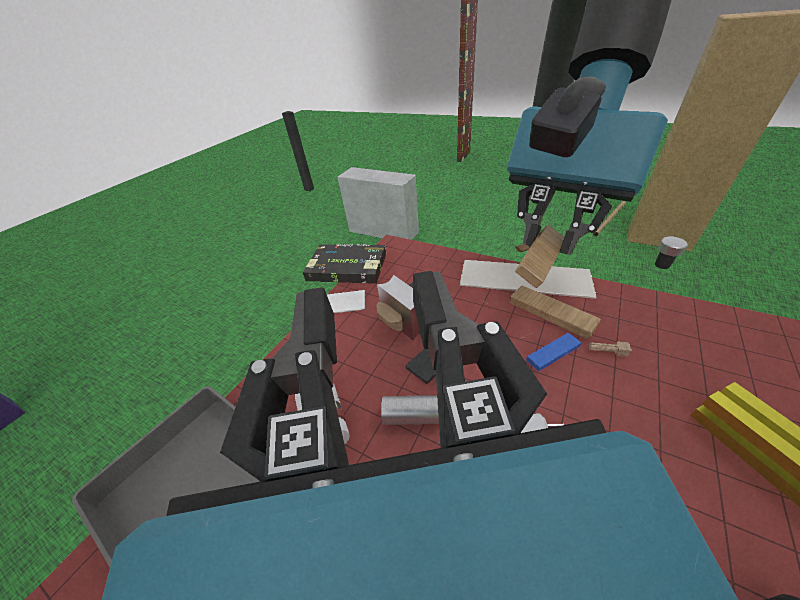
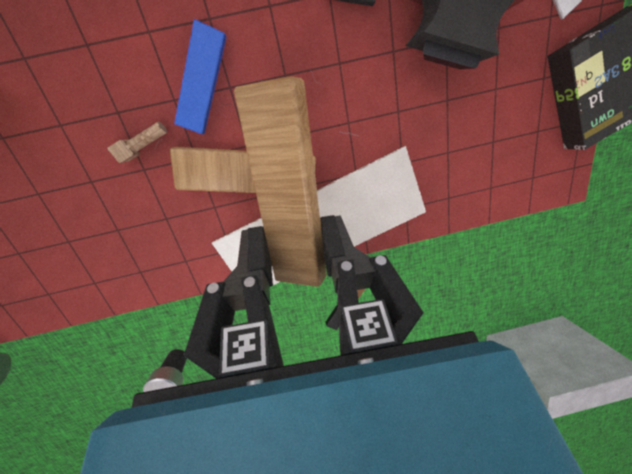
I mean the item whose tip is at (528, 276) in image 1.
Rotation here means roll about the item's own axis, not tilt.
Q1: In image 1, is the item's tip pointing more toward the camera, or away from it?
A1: Toward
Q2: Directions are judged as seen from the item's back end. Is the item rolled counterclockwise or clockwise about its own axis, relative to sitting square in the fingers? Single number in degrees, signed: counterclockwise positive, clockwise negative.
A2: 28
